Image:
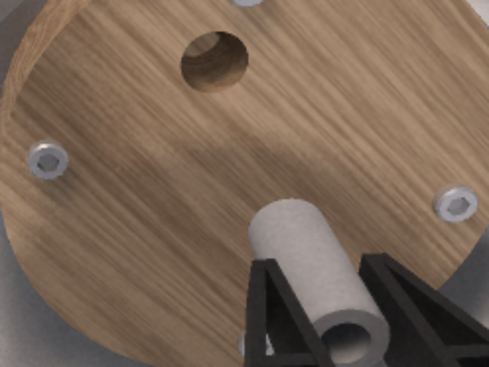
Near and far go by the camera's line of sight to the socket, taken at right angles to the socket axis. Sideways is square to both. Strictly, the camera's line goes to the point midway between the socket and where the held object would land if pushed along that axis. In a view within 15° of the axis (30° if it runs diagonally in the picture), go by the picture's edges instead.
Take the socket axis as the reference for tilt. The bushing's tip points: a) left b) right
b

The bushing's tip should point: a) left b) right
a

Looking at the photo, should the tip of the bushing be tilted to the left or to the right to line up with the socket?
To the left.

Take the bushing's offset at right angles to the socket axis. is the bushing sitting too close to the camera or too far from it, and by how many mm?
too far from the camera, 12 mm

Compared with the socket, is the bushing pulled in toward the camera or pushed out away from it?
Pushed out
